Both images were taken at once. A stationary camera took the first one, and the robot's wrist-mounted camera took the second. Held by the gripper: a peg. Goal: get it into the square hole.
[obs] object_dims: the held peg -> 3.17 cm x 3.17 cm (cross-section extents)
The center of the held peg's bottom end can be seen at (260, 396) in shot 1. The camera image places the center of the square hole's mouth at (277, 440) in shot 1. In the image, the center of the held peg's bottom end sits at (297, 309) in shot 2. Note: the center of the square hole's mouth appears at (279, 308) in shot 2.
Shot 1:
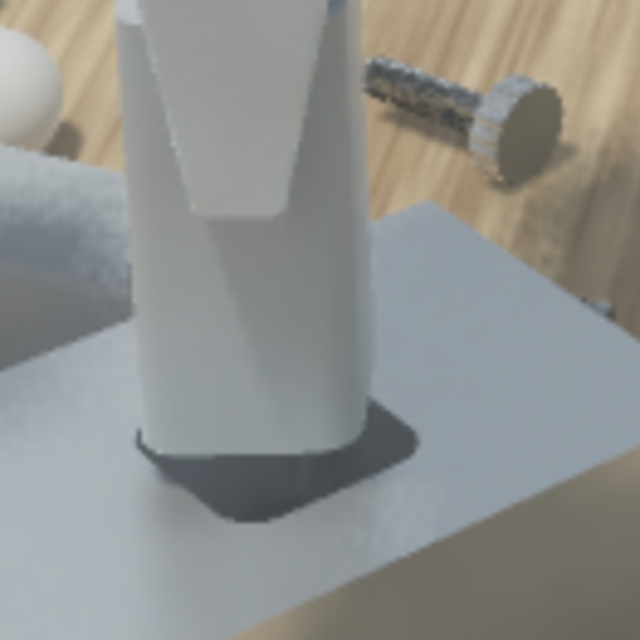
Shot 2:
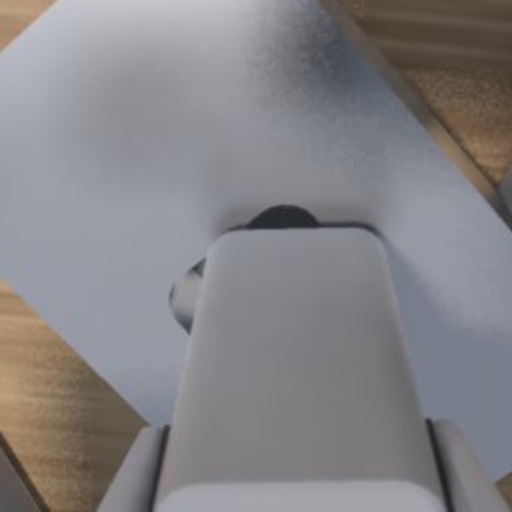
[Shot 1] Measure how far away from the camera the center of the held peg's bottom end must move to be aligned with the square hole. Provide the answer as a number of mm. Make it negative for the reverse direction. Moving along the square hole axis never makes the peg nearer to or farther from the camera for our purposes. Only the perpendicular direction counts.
-4

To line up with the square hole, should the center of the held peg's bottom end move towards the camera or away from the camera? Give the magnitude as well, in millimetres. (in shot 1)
4 mm towards

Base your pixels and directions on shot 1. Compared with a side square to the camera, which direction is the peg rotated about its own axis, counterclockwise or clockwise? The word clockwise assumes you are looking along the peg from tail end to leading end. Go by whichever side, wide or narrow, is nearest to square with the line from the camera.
Clockwise
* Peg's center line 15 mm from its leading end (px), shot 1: (256, 308)
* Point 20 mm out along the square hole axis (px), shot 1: (271, 324)
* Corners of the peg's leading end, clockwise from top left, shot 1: (168, 343), (373, 338), (356, 451), (142, 457)
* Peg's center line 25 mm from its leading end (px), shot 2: (298, 383)
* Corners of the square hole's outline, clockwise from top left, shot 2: (153, 298), (290, 189), (405, 318), (270, 417)
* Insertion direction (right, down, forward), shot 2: [0.02, -0.30, 0.96]
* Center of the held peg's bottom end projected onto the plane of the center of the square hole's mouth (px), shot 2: (297, 295)
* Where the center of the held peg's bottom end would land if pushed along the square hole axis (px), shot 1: (262, 427)
